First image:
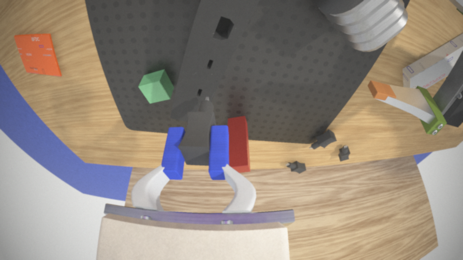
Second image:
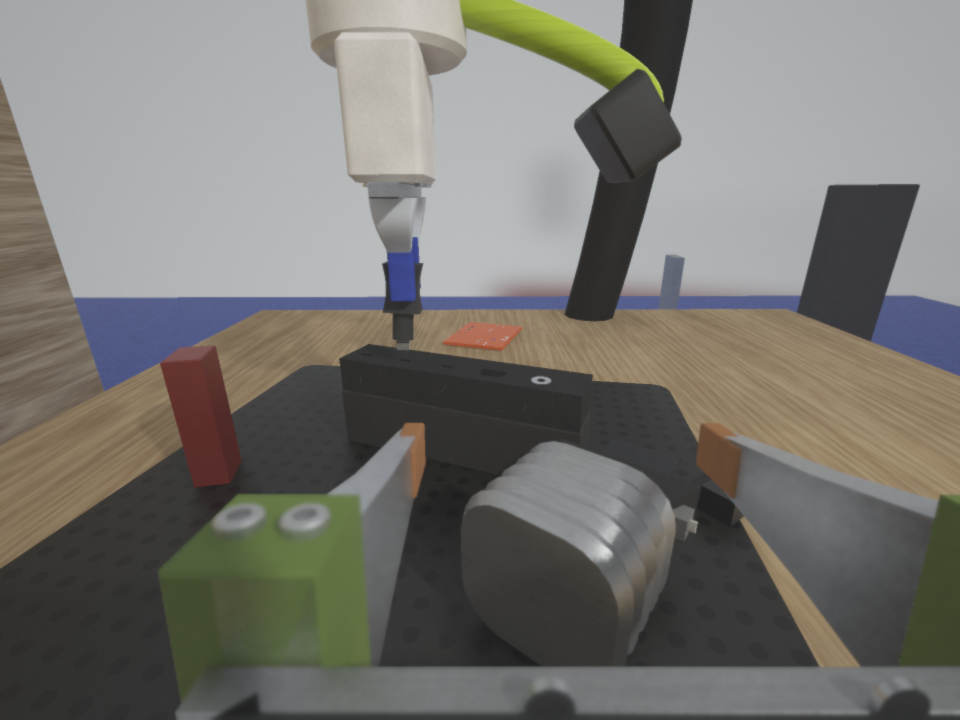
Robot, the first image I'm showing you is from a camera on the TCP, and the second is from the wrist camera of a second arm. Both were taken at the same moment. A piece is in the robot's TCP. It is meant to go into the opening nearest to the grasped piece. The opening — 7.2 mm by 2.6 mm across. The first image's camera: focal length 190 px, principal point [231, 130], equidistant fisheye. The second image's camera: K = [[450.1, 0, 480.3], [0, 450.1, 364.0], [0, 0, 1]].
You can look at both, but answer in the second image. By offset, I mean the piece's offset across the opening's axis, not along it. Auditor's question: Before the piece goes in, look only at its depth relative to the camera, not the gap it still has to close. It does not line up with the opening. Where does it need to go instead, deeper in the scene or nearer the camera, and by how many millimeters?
Deeper in the scene, 6.8 mm

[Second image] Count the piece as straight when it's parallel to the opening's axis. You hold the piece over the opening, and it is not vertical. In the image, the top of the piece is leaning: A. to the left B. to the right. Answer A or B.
B

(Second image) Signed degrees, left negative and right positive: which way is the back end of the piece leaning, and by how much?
+4°

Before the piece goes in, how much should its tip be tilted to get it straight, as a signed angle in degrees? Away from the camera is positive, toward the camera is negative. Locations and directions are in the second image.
+3°

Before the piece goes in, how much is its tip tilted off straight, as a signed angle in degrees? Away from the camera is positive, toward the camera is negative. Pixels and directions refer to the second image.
-3°
